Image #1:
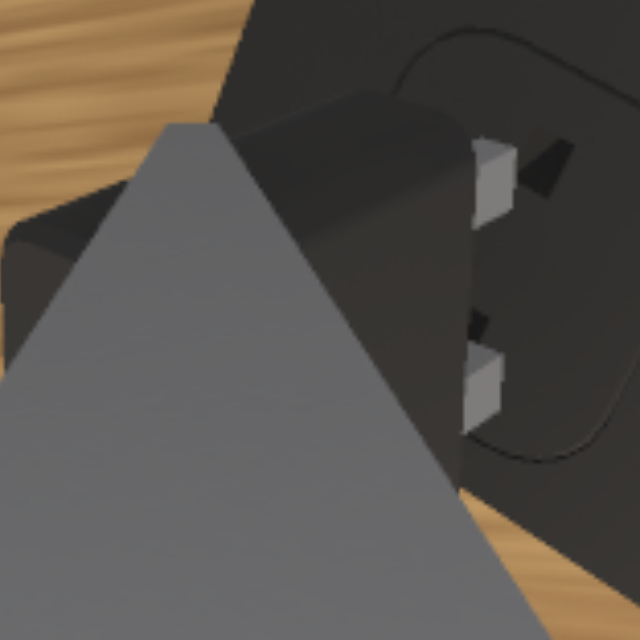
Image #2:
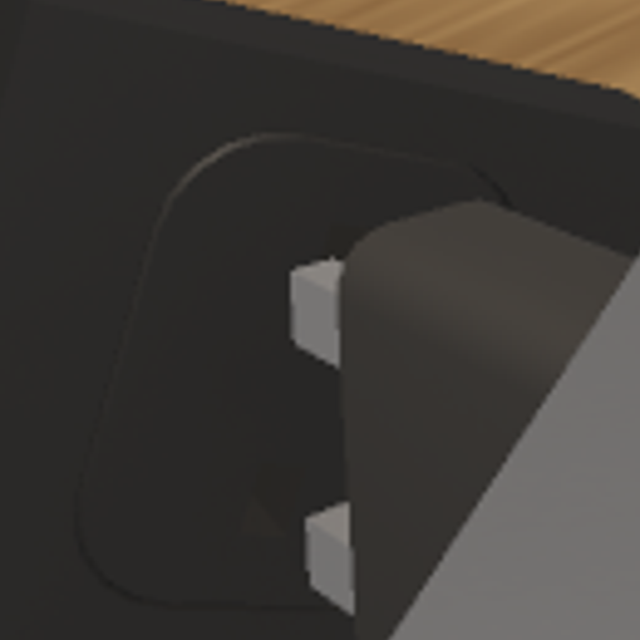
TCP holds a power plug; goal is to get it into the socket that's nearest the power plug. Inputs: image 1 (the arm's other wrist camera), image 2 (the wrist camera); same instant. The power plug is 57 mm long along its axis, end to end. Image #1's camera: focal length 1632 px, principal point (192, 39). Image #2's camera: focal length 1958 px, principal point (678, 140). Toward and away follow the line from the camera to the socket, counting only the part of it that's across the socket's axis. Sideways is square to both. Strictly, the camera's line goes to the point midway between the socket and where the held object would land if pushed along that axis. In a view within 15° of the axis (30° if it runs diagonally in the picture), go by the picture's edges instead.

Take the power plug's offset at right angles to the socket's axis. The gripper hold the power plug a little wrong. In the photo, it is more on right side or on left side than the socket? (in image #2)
Left side

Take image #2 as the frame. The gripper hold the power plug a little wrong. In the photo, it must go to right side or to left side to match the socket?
Right side

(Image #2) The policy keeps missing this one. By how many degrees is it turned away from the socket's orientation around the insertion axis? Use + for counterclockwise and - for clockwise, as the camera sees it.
19°

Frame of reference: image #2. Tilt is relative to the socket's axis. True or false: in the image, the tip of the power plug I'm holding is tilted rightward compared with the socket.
False

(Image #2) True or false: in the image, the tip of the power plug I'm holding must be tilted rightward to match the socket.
True

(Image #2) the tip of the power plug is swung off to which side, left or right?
left
